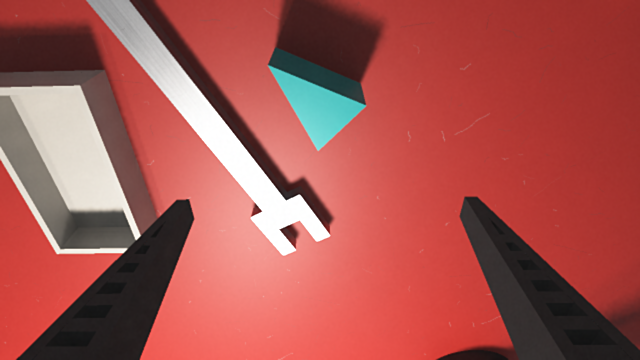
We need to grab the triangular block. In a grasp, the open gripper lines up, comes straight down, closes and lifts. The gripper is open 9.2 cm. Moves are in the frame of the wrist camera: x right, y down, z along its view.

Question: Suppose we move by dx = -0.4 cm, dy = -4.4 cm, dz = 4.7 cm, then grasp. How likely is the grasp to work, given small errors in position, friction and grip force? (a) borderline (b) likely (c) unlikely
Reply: c

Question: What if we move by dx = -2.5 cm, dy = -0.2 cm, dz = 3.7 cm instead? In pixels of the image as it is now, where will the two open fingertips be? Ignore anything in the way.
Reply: (165, 199) and (372, 197)

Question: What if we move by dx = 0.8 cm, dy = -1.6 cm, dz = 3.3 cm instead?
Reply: (236, 166) and (450, 164)

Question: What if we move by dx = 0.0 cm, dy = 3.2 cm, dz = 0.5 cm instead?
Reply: (196, 298) and (455, 296)

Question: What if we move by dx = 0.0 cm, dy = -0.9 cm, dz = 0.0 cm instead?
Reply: (192, 181) and (461, 178)

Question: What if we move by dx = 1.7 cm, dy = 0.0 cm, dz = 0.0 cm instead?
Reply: (241, 209) and (512, 206)

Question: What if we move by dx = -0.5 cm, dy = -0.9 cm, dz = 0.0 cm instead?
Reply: (177, 182) and (446, 179)
